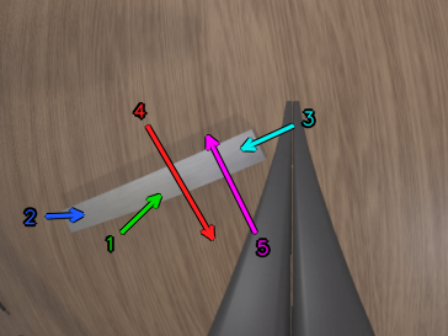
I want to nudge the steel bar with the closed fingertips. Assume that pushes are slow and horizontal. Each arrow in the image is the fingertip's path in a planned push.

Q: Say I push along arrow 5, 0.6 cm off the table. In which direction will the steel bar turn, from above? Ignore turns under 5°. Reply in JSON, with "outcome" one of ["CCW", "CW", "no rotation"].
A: {"outcome": "CCW"}

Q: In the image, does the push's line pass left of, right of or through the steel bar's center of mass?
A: Right of it

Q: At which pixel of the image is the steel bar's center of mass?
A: (144, 191)

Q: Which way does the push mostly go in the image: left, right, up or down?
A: up

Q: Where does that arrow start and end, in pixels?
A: From (255, 232) to (208, 137)
